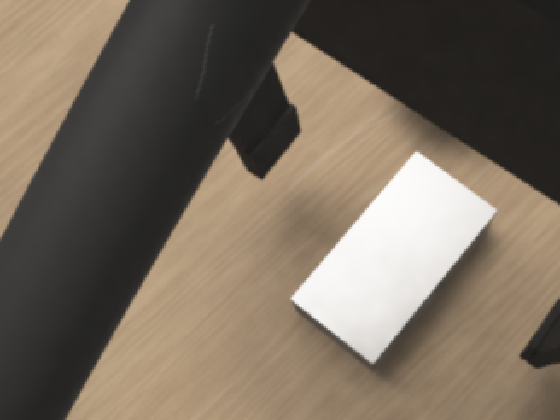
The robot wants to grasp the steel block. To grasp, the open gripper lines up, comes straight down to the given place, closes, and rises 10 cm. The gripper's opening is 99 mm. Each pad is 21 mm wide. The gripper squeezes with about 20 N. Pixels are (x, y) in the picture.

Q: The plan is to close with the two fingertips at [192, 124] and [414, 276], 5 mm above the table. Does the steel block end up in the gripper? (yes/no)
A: no
